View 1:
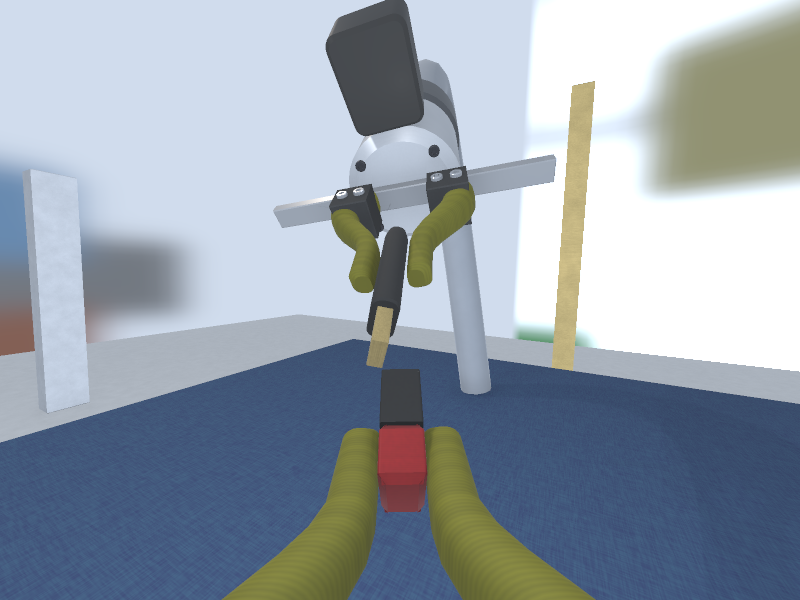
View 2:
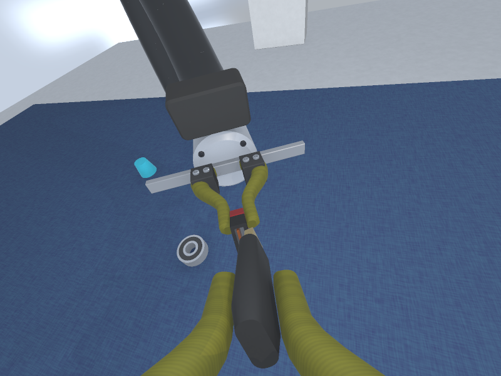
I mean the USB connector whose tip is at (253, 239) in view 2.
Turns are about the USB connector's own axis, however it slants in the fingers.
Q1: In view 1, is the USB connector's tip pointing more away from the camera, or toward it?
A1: Toward
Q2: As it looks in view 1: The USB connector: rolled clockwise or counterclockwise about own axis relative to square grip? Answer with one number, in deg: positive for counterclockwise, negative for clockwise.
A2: -23
